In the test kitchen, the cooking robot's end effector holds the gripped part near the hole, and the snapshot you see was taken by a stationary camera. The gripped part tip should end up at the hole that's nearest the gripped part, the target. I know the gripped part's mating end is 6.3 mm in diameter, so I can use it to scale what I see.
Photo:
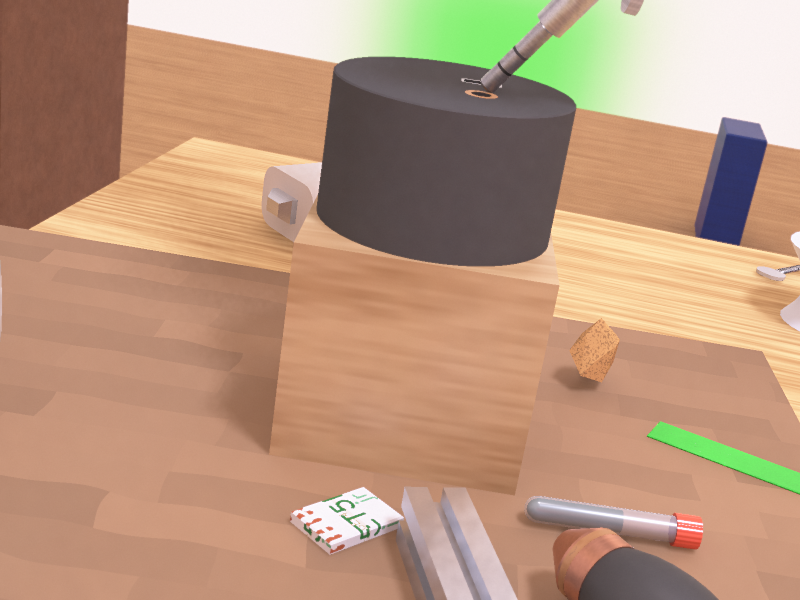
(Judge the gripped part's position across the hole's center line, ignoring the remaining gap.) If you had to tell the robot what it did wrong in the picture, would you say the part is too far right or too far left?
I'd say it's too far right.

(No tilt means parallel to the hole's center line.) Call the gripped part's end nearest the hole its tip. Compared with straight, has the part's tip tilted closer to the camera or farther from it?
Farther from the camera.

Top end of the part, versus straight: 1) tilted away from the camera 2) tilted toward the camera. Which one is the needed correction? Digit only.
1

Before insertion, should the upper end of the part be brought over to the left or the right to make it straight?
left

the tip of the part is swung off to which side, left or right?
left

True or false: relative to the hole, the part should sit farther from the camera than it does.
False

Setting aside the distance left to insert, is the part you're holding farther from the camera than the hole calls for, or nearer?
Farther

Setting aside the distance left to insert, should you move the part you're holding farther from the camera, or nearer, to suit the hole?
Nearer
